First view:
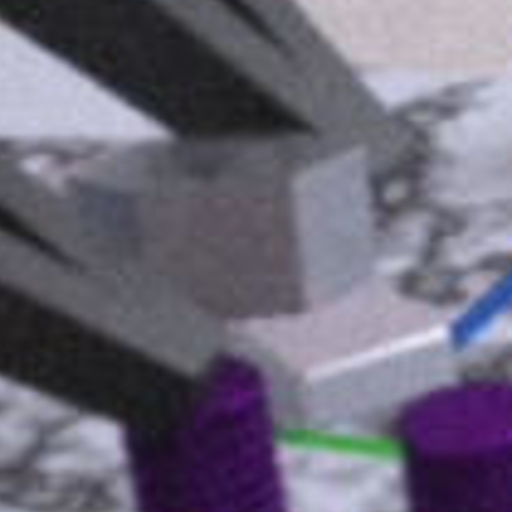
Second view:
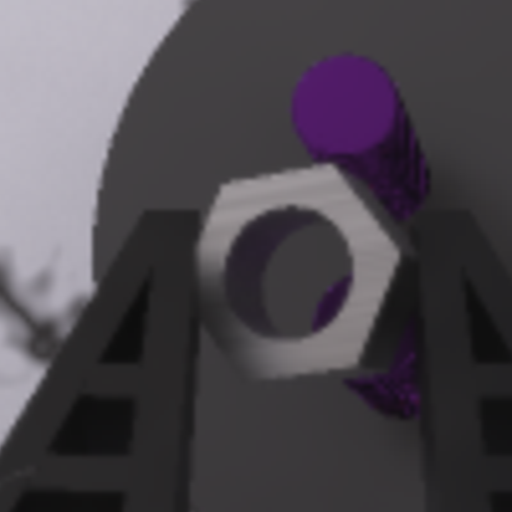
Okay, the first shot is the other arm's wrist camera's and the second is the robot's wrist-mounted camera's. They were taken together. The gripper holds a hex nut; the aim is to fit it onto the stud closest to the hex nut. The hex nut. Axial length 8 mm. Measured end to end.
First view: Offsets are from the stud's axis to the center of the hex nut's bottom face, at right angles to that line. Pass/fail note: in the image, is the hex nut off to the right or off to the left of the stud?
Off to the right
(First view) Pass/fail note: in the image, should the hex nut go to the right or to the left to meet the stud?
To the left
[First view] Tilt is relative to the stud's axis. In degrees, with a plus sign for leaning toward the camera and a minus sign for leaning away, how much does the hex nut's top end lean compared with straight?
-10°
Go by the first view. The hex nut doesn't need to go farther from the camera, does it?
No, it doesn't.
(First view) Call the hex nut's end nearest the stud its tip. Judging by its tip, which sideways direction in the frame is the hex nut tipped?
Left
